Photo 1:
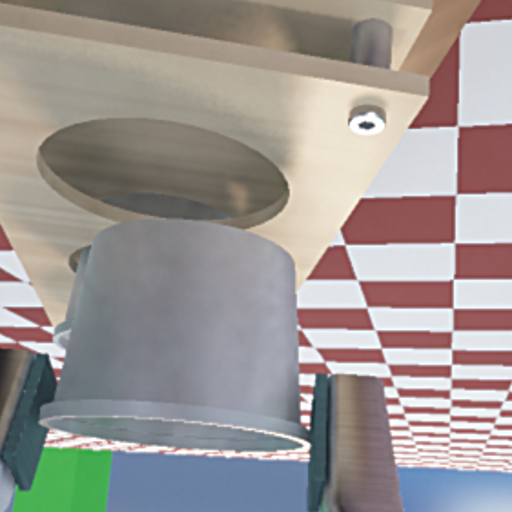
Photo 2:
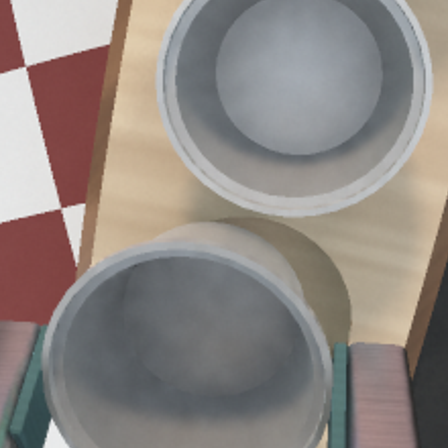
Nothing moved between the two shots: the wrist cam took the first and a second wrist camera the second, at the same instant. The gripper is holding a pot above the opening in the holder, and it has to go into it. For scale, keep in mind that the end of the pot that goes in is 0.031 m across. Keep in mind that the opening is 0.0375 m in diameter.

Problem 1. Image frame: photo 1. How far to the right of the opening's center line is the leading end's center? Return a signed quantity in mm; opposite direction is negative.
5.5
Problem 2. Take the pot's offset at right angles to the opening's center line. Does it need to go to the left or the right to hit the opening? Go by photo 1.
left
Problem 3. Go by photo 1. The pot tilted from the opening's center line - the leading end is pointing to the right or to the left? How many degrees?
0°
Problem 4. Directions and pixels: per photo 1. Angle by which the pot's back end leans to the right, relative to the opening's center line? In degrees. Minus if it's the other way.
0
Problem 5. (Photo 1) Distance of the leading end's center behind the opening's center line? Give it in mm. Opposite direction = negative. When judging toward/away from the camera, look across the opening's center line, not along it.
3.6
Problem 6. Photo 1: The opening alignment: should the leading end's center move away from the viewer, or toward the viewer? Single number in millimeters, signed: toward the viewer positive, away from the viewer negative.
3.6
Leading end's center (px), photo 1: (194, 260)
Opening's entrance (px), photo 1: (165, 185)
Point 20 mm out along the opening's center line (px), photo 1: (151, 313)
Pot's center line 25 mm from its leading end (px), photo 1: (179, 420)
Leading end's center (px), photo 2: (210, 314)
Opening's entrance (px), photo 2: (245, 320)
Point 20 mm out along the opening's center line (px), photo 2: (233, 366)
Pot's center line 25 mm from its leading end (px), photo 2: (186, 378)
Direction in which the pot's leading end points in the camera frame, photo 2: [0.05, -0.41, 0.91]
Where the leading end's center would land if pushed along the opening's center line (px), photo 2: (218, 294)
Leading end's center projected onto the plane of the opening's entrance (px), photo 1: (200, 200)
